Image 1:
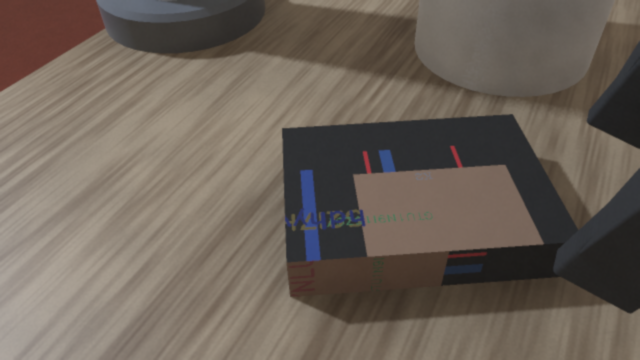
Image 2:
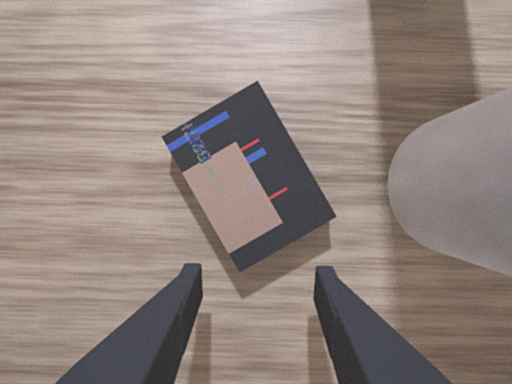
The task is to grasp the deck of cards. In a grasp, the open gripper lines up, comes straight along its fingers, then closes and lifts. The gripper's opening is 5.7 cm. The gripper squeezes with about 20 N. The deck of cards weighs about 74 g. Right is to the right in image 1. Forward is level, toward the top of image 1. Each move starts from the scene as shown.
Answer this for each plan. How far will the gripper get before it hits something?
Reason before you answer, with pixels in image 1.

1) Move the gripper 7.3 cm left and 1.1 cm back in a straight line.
Path of the gripper's tip: (606, 195) to (353, 227)
Height above the table: 2.8 cm to 2.8 cm
Nothing is in the way.
Answer: All the way

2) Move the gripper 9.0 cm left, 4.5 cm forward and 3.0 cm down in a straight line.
Path of the gripper's tip: (606, 195) to (302, 170)
Height above the table: 2.8 cm to -0.3 cm
After 3.1 cm, a finger hits the deck of cards at (527, 141).
Answer: About 3.1 cm
